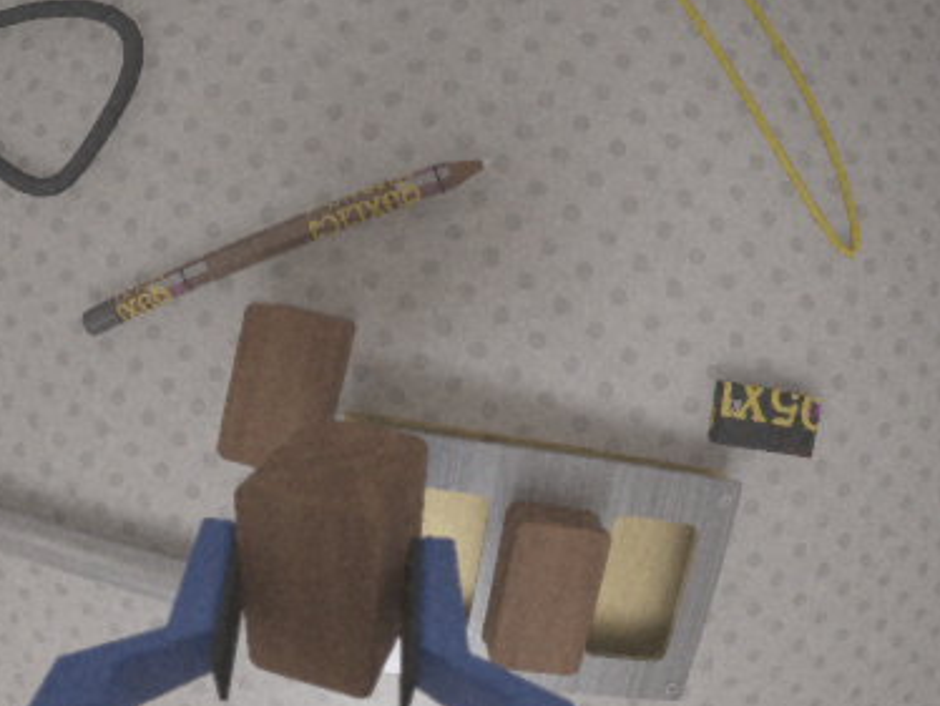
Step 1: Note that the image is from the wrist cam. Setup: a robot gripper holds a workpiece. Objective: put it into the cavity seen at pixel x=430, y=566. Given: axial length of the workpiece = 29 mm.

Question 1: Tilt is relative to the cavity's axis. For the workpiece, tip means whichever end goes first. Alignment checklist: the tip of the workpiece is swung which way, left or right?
right

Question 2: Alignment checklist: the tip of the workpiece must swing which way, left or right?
left

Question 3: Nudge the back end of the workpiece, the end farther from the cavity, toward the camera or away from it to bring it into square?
Toward the camera

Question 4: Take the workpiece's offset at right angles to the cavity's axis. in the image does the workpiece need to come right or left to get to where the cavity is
right

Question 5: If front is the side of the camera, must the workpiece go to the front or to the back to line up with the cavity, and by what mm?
To the back, 28.8 mm.

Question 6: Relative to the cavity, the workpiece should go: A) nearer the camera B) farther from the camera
B

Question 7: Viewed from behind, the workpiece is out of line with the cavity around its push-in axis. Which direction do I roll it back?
Clockwise

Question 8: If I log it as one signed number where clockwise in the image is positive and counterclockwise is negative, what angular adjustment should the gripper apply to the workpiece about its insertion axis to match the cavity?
2°

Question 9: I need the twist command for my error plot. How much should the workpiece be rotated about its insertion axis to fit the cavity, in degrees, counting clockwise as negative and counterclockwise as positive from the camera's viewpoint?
-2°
